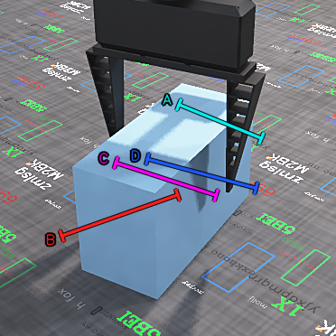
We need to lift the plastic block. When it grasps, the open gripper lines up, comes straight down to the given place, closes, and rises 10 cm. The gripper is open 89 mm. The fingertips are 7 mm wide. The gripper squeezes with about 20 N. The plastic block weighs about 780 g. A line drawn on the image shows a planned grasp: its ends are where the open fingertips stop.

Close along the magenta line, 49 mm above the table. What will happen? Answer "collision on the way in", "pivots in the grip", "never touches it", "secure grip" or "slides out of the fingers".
secure grip
